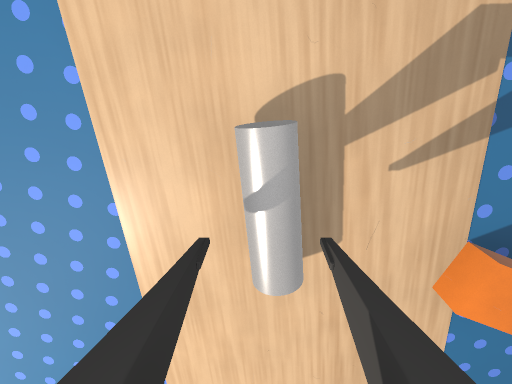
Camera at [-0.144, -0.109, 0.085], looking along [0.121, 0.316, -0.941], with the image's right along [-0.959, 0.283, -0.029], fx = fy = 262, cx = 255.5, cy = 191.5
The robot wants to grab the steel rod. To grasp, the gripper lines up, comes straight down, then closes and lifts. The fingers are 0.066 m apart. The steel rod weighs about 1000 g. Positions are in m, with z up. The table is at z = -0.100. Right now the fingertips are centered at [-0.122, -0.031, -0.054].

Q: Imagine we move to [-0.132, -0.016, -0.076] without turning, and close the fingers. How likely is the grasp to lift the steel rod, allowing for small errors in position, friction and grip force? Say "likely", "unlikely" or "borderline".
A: borderline

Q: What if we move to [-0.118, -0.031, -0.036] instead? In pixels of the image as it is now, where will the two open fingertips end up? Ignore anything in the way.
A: [195, 260] and [317, 260]

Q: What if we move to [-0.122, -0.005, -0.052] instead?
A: [223, 277] and [329, 277]

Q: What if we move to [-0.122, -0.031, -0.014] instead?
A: [193, 283] and [337, 284]

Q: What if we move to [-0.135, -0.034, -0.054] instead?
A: [228, 231] and [340, 231]
